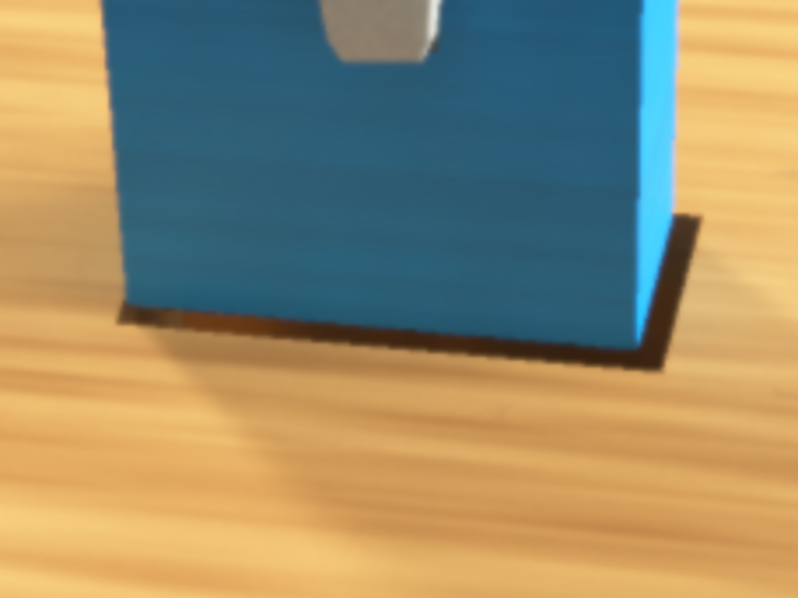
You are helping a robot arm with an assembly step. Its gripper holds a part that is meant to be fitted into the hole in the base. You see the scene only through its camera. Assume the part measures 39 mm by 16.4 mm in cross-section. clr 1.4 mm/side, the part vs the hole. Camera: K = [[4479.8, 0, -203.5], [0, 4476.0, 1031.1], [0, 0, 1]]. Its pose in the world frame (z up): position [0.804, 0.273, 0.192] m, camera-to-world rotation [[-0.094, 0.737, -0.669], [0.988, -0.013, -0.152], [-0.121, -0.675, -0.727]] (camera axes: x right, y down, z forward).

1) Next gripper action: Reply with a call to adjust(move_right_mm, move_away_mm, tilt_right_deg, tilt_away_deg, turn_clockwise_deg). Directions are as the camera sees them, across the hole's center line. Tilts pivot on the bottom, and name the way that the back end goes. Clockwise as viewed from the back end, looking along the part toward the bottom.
adjust(0.7, -0.2, 0, 0, 0)
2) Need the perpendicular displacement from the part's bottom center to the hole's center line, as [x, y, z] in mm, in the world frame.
[0.2, 0.7, 0.0]
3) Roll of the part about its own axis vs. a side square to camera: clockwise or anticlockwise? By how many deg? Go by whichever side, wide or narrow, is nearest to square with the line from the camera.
13° clockwise
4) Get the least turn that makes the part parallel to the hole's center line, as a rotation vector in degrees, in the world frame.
[0, 0, 0]
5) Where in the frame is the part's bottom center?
(399, 266)
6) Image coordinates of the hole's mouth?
(409, 269)
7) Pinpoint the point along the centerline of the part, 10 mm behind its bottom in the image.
(396, 160)
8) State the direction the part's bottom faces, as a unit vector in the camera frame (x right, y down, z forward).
[0.12, 0.68, 0.73]
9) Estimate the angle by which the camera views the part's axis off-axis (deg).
52
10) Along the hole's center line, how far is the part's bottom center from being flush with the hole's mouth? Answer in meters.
0.000 m
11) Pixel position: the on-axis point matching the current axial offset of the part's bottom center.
(408, 268)
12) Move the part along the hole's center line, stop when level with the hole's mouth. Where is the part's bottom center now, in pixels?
(399, 268)
